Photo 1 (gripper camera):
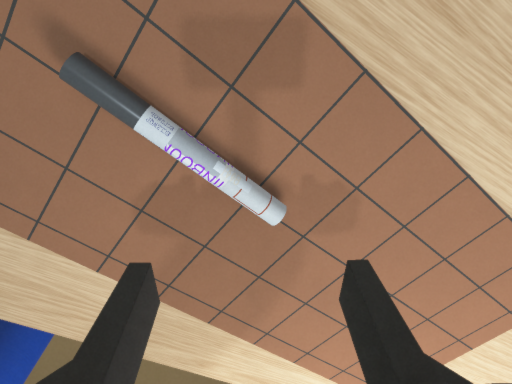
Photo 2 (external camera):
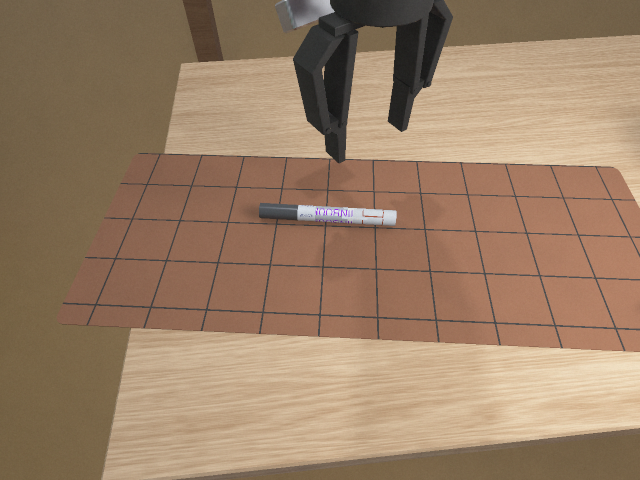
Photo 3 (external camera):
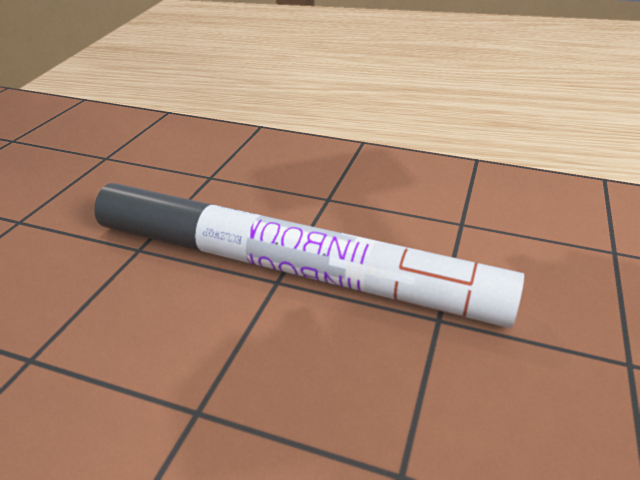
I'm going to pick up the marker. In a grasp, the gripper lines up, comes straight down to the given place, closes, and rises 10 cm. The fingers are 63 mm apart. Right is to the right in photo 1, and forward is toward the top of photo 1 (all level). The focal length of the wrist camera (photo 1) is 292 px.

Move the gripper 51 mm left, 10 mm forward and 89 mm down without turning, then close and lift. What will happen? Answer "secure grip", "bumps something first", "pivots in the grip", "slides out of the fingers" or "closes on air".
bumps something first

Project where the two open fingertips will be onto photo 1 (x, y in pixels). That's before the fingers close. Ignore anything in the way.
(106, 154) and (215, 154)

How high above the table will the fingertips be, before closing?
7 mm
